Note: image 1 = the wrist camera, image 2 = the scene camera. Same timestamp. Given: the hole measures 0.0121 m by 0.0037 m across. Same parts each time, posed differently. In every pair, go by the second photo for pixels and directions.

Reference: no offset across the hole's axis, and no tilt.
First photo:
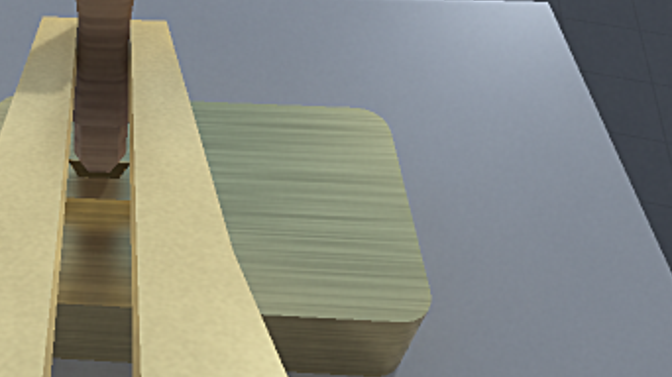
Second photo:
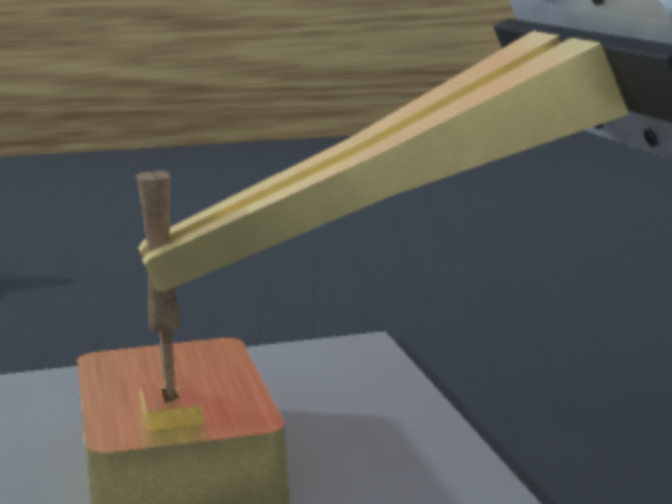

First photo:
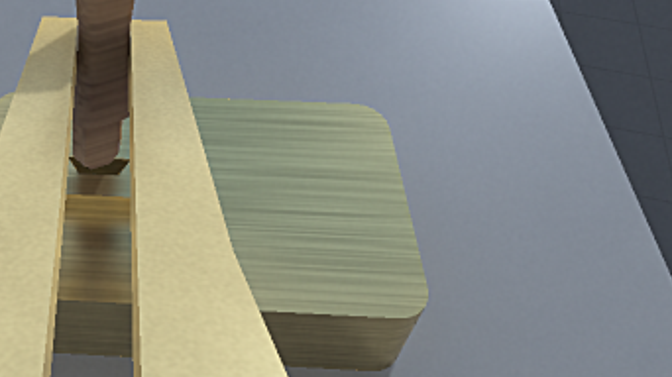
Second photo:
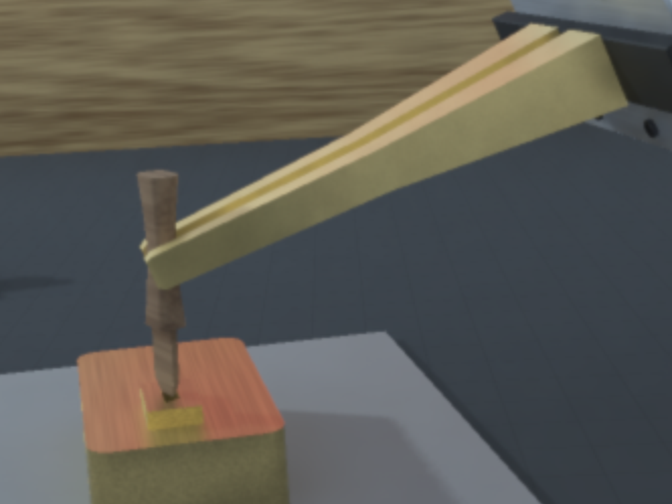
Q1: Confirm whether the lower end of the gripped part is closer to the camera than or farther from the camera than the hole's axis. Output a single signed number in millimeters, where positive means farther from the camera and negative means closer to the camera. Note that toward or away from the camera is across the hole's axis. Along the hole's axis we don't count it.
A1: 0.0
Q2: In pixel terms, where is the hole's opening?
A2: (170, 394)
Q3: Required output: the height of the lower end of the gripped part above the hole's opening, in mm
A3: 0.4 mm
